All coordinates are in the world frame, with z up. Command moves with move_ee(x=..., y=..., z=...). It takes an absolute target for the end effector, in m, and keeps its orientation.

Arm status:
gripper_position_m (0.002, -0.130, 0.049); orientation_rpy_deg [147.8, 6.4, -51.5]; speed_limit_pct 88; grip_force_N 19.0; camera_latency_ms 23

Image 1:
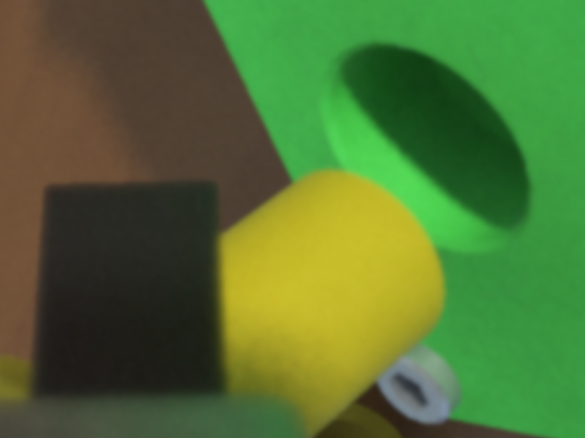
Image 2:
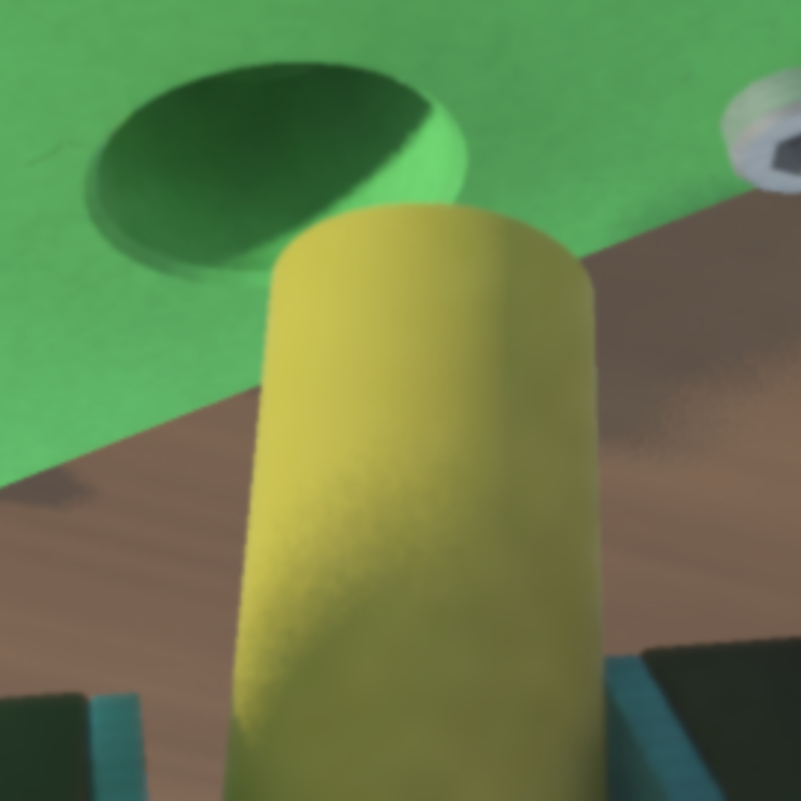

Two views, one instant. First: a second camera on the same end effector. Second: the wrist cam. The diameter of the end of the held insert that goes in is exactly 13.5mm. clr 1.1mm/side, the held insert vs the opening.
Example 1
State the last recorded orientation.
[147.8, 6.4, -51.5]
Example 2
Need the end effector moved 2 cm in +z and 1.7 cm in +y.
move_ee(x=0.002, y=-0.113, z=0.069)
